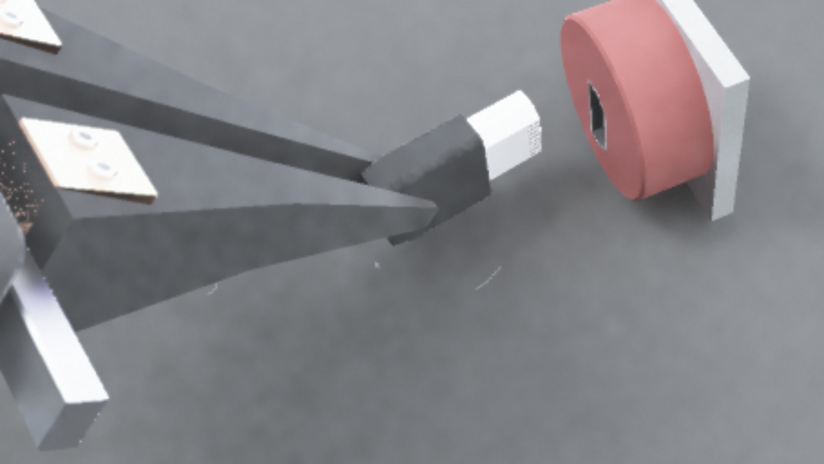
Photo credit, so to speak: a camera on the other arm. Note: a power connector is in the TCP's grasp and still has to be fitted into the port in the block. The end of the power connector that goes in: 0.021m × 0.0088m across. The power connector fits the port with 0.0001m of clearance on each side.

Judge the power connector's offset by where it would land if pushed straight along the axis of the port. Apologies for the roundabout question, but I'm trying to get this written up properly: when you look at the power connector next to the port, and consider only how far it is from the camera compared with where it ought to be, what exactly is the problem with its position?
It's too far from the camera
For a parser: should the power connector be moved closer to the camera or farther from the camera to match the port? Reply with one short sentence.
It should be moved closer to the camera.
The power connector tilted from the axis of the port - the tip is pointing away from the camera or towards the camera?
away
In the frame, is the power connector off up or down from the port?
up
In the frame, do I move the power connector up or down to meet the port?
down
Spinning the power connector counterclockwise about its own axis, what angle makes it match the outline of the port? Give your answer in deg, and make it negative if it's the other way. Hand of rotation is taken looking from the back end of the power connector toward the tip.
2
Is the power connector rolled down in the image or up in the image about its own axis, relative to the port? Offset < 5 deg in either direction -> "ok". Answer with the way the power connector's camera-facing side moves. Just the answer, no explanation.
ok
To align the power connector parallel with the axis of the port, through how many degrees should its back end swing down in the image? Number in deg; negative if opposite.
-9
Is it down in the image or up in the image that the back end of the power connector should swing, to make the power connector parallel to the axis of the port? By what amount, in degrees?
9 deg up
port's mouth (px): (597, 119)
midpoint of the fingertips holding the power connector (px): (417, 197)
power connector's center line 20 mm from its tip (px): (469, 159)
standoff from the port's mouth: 16.4 mm
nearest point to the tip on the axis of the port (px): (542, 139)
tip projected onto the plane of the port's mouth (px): (586, 104)
